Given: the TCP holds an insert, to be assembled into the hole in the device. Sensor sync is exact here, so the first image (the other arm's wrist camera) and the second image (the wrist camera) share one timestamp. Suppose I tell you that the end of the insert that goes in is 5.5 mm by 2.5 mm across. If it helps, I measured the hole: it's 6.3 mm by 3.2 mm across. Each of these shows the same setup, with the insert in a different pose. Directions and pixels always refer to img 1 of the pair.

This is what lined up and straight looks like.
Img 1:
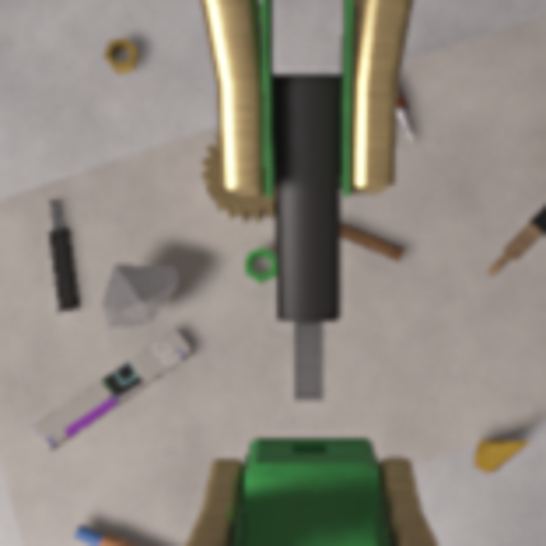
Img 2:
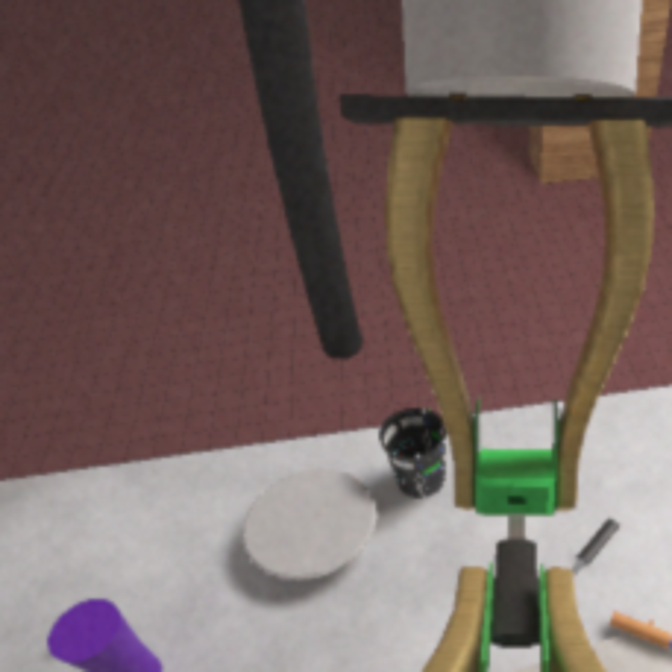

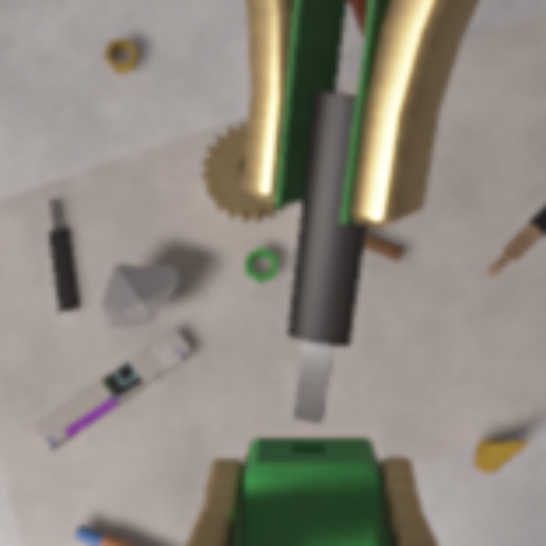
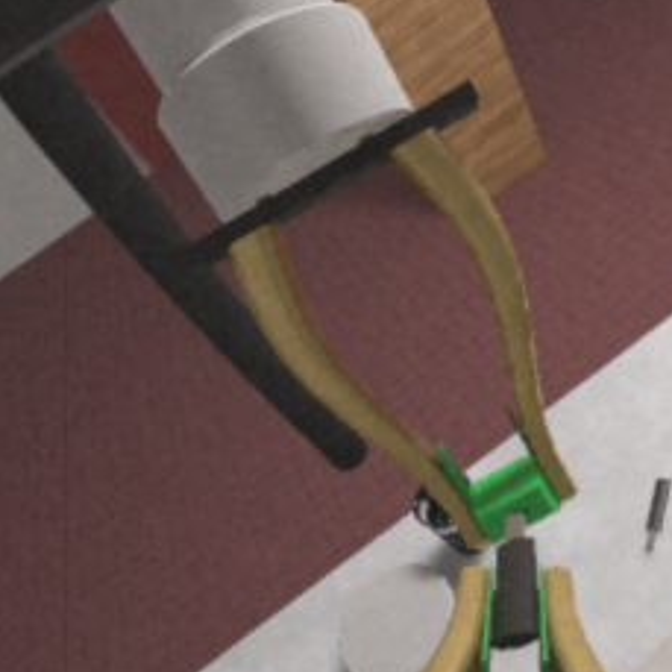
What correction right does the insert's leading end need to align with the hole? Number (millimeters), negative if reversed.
0
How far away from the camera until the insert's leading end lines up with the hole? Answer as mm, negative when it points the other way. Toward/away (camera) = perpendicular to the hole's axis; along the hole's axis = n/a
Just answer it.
4
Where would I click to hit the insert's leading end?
(308, 418)

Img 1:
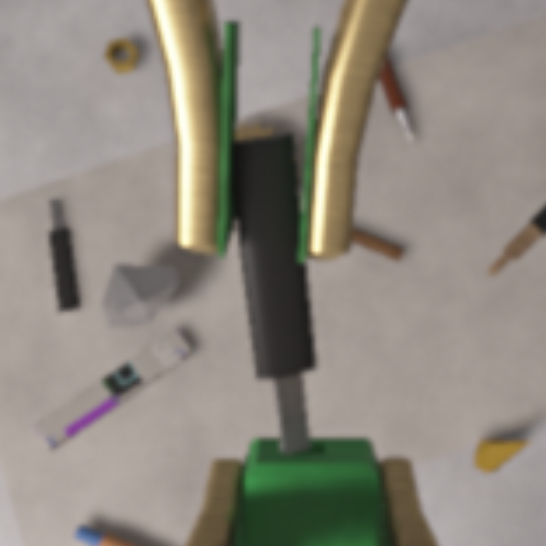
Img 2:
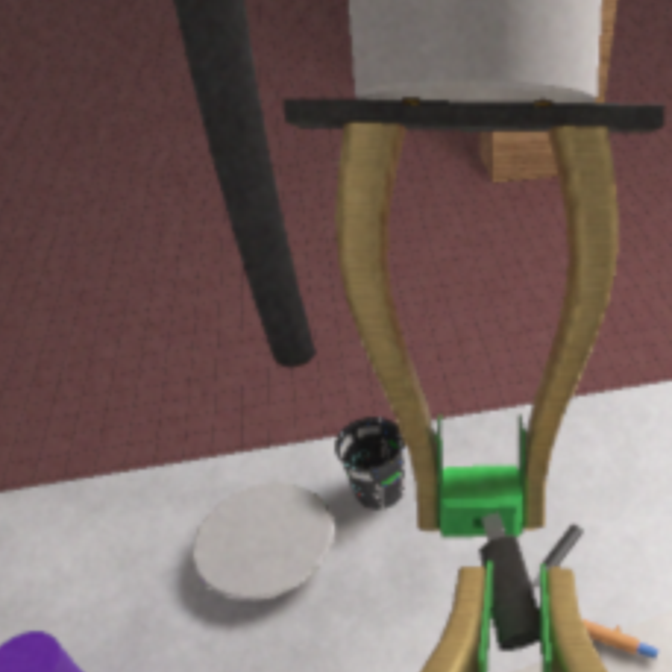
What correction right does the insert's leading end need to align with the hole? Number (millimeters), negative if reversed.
3
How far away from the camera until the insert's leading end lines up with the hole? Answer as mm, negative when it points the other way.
2
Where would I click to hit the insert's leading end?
(296, 448)

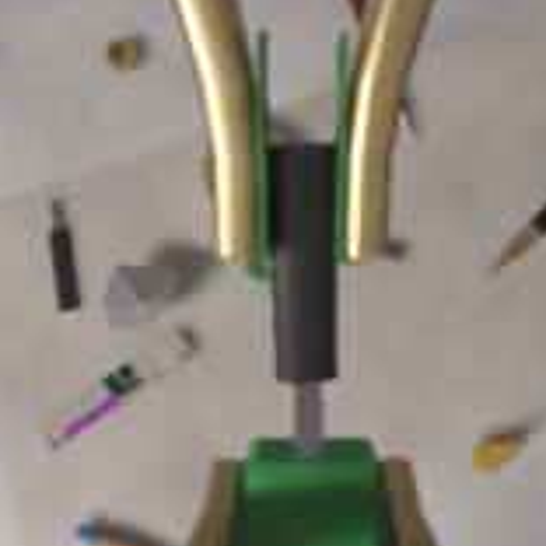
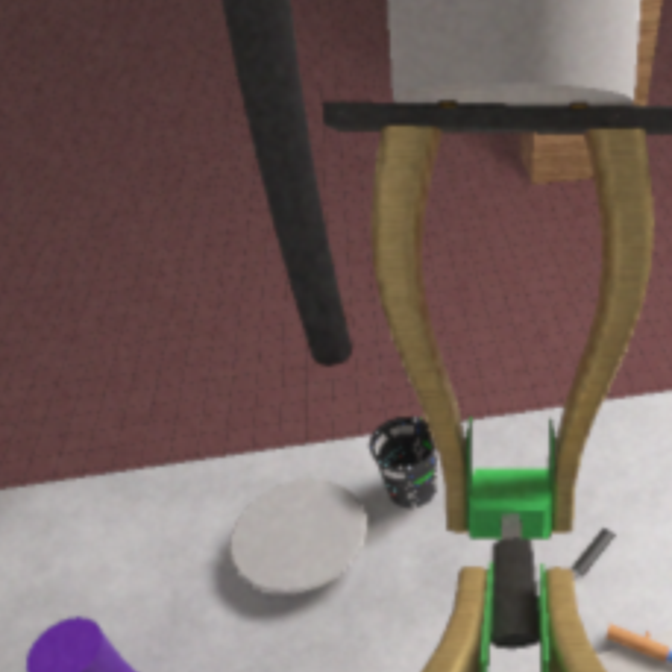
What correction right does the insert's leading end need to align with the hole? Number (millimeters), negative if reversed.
0
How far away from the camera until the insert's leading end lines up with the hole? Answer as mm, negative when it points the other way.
3
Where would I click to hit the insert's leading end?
(309, 455)

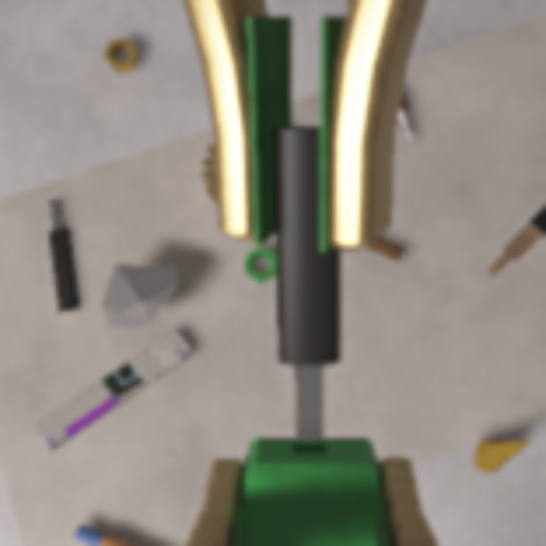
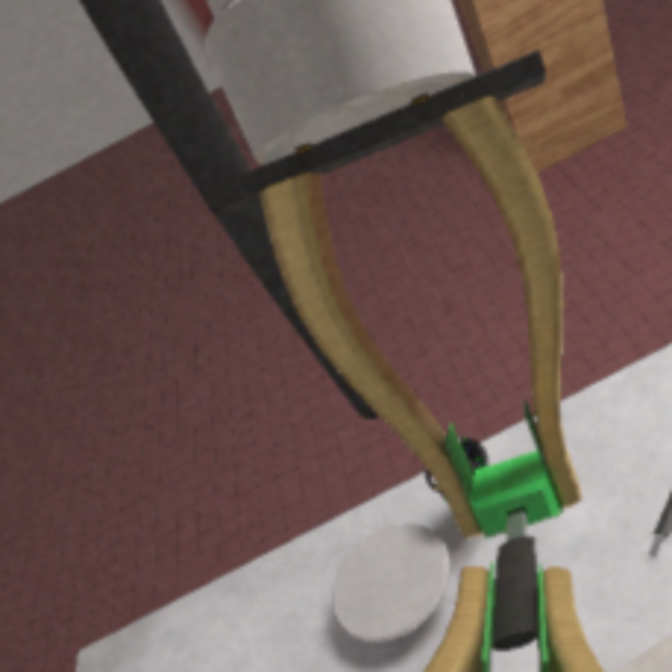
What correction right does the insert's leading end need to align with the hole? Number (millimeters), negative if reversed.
0
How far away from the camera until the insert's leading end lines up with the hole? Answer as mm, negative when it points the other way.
0
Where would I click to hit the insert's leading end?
(309, 437)

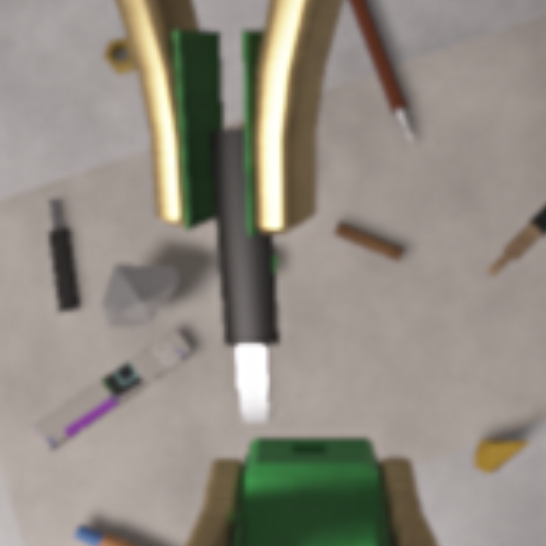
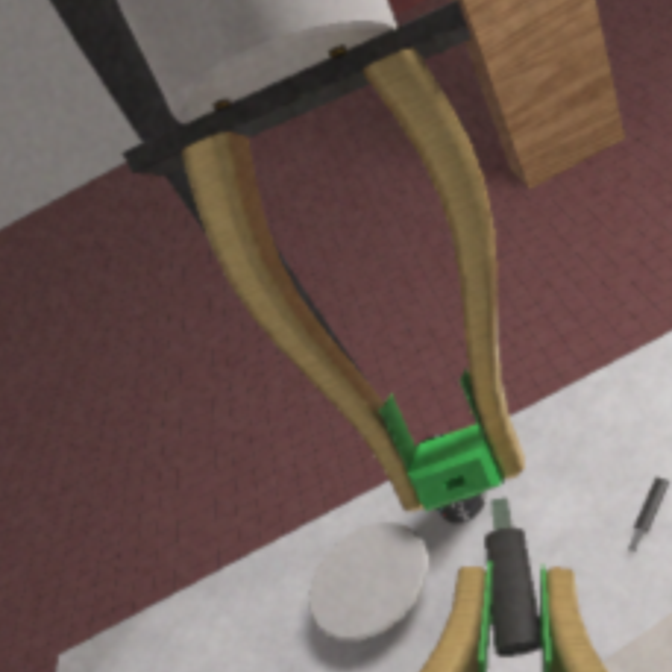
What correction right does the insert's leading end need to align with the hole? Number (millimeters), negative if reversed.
11
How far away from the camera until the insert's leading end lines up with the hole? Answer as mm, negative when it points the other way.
-11
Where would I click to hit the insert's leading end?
(257, 420)
